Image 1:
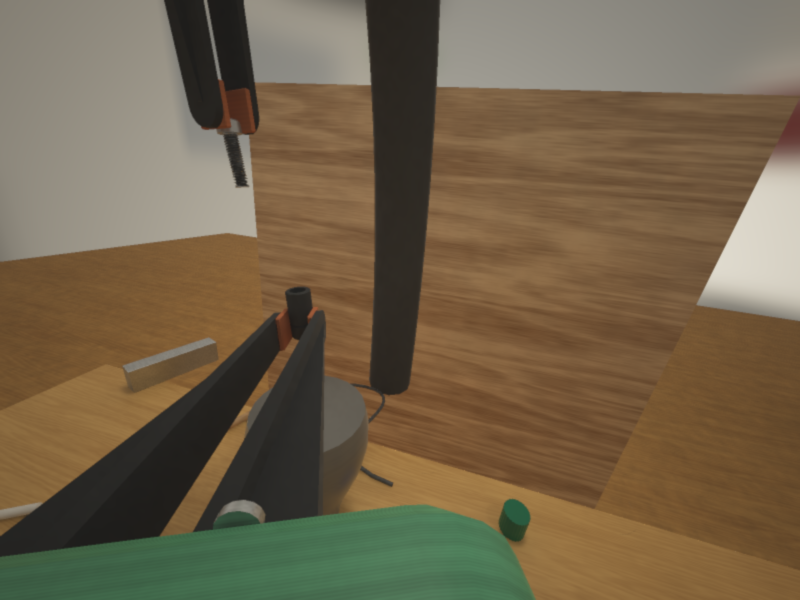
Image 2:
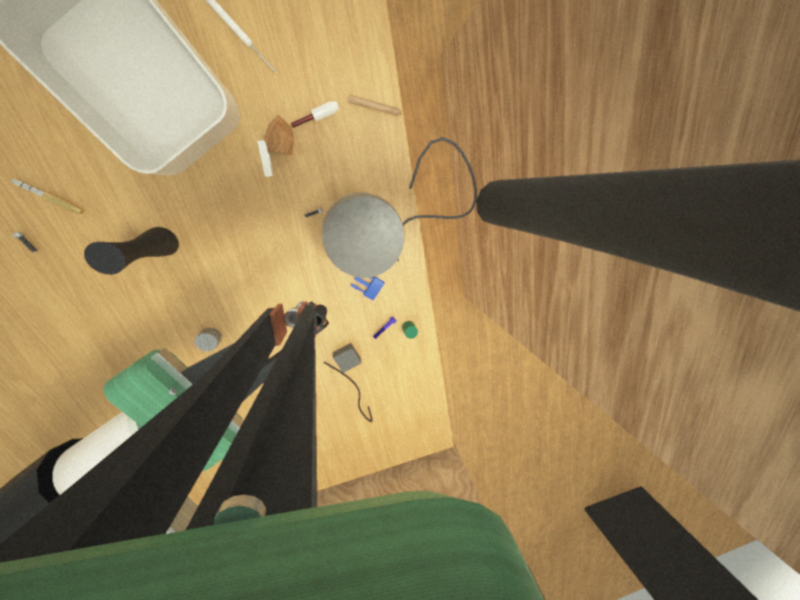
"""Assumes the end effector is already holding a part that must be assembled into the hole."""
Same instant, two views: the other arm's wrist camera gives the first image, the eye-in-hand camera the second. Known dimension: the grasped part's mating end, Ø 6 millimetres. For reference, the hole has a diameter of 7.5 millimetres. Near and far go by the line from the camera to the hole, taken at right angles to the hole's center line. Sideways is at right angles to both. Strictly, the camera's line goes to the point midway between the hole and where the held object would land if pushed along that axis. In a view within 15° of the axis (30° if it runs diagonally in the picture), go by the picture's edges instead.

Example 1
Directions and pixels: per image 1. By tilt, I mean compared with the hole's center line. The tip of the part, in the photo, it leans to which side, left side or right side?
right
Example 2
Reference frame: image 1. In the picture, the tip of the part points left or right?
right
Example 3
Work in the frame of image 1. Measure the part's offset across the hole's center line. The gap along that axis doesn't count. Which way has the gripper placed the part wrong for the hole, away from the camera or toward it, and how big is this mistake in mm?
Away from the camera, 19 mm.
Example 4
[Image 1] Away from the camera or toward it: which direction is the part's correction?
Toward the camera.
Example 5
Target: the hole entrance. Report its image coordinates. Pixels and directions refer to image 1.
[297, 290]
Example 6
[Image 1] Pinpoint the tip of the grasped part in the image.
[242, 187]
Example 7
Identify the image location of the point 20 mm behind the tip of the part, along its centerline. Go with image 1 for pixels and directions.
[230, 135]
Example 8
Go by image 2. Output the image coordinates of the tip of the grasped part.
[303, 305]
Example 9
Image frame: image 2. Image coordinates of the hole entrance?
[316, 320]
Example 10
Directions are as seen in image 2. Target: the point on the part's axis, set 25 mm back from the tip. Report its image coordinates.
[293, 318]
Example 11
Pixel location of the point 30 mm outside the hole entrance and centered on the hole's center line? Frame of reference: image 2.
[310, 337]
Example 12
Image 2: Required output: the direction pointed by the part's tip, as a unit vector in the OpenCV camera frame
[-0.14, -0.23, 0.96]
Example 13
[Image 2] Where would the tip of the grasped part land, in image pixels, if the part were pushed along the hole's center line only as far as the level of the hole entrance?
[314, 287]
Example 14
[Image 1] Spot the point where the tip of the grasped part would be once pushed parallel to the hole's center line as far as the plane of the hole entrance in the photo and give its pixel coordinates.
[261, 282]
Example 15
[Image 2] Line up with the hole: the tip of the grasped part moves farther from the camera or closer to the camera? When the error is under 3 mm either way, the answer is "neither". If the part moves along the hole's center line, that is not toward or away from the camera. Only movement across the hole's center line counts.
Farther
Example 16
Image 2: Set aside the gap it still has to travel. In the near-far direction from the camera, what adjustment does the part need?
Move it farther from the camera.
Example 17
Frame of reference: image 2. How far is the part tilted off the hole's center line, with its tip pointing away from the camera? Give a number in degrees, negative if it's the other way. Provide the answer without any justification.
2
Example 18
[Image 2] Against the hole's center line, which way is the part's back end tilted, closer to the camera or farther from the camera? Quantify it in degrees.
Closer, 2°
